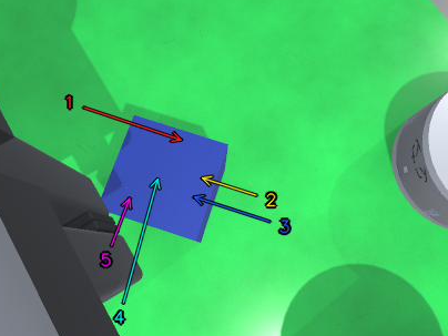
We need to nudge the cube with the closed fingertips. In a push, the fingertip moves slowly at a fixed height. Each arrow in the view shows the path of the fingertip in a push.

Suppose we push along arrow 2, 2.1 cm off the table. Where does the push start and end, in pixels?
From [256, 195] to [202, 178]

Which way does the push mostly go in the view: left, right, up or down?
left

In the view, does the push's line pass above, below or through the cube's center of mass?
Above it

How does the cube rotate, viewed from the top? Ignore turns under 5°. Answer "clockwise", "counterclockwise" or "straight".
counterclockwise
